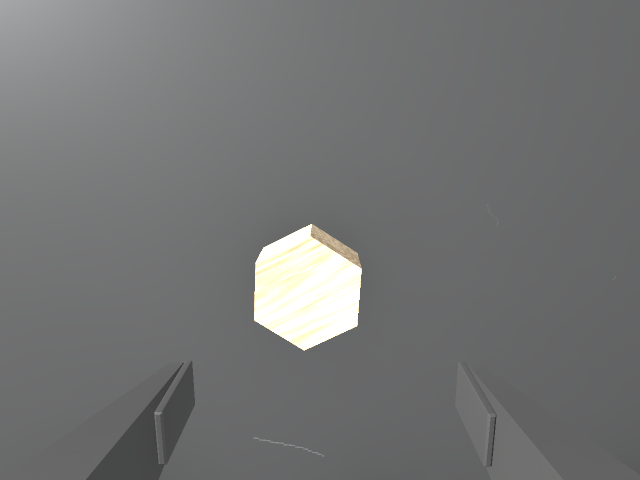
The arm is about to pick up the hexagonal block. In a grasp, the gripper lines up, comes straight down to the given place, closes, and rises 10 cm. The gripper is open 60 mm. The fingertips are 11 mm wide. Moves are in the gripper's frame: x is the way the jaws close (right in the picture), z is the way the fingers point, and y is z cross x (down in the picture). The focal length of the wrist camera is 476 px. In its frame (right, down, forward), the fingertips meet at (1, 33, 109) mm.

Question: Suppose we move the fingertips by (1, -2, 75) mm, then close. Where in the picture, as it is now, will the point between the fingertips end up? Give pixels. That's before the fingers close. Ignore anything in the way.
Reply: (328, 274)

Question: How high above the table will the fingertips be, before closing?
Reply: 5 mm

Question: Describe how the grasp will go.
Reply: It's held firmly, and lifts cleanly.
